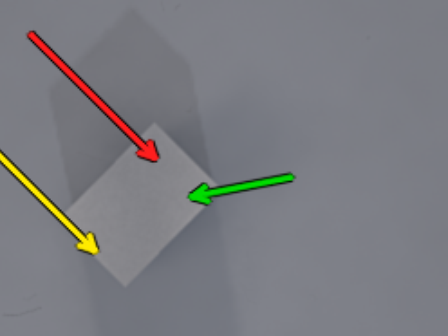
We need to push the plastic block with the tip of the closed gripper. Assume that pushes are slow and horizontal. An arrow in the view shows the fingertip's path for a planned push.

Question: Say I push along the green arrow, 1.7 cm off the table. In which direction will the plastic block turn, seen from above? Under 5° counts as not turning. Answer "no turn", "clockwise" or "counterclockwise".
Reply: no turn
